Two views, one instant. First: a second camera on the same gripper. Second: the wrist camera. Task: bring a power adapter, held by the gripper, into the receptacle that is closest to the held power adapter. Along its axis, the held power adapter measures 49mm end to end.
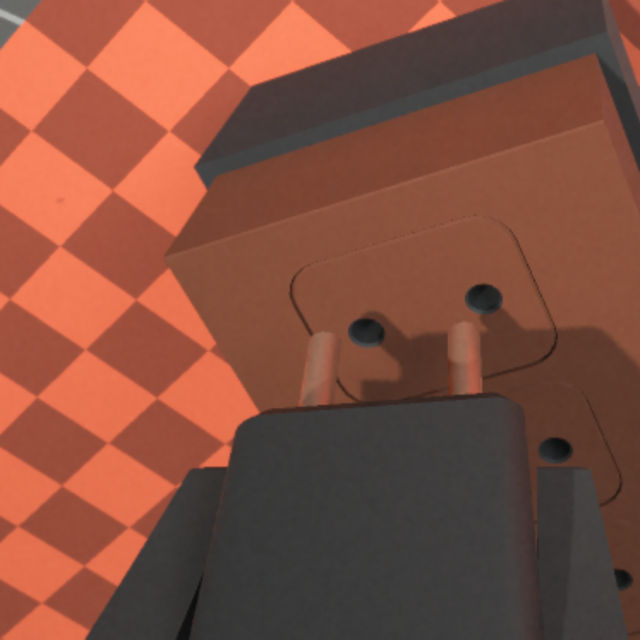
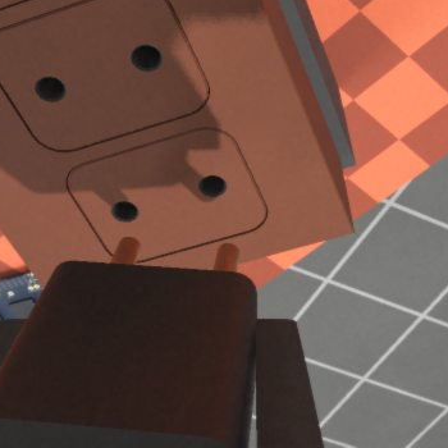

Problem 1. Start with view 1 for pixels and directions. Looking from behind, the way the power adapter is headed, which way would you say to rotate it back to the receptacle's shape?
Counterclockwise.
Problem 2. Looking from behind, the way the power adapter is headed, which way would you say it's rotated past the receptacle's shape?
Clockwise.
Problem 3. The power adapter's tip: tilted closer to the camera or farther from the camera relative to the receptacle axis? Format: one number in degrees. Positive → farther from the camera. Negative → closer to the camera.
-8
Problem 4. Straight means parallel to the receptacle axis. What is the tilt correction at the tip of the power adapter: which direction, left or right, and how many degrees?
Right, 8°
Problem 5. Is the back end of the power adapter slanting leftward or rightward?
It slants rightward.
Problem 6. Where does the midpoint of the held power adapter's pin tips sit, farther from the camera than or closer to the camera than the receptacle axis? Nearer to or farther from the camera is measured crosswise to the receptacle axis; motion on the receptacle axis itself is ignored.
closer
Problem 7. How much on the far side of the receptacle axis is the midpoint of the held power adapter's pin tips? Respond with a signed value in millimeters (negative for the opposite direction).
-3.4
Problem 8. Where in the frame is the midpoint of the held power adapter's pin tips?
(395, 334)
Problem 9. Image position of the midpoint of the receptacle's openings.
(424, 316)
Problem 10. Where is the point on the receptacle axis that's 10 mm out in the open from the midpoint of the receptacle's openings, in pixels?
(415, 365)
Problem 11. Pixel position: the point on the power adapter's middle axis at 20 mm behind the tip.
(387, 472)
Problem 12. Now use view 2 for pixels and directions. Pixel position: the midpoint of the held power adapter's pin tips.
(179, 247)
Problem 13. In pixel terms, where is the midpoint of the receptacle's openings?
(168, 199)
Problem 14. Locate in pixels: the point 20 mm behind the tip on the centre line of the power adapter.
(154, 329)
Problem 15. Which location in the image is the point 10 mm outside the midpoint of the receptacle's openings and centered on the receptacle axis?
(162, 238)
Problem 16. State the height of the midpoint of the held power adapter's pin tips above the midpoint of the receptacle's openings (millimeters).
8.5
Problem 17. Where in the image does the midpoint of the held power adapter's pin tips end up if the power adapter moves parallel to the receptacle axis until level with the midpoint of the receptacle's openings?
(183, 214)
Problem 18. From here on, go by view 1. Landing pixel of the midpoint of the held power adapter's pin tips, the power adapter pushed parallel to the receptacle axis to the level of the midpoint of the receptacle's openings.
(404, 293)
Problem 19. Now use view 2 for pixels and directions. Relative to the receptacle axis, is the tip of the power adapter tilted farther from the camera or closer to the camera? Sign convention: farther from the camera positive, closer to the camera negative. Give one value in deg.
9
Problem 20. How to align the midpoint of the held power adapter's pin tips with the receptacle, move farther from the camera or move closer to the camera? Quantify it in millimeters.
3.6 mm closer
